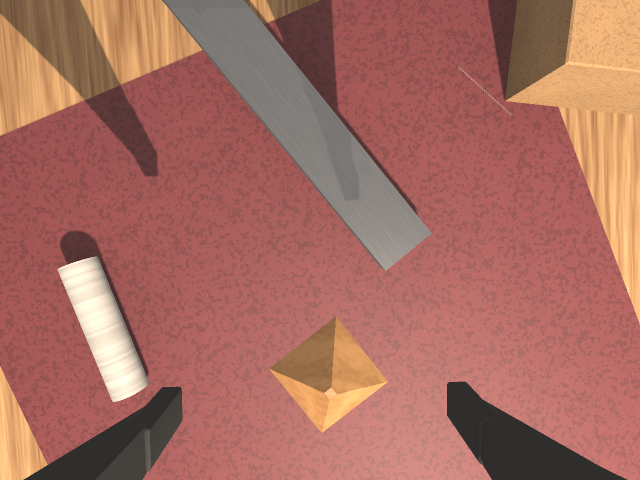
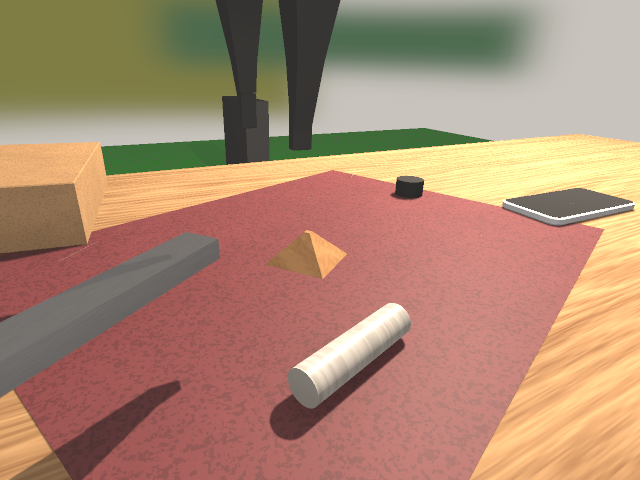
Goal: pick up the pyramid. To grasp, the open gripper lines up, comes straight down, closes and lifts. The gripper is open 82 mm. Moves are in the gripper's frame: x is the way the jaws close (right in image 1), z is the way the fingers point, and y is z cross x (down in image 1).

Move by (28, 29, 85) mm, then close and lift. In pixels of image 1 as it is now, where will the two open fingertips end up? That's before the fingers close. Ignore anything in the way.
(290, 380) and (443, 377)

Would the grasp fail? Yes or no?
Yes

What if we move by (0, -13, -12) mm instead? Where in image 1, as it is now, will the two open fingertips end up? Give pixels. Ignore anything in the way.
(166, 377) and (462, 372)

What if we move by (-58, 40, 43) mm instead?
(80, 450) and (274, 446)

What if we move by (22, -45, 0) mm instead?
(251, 258) and (519, 255)

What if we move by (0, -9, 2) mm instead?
(184, 373) and (446, 368)
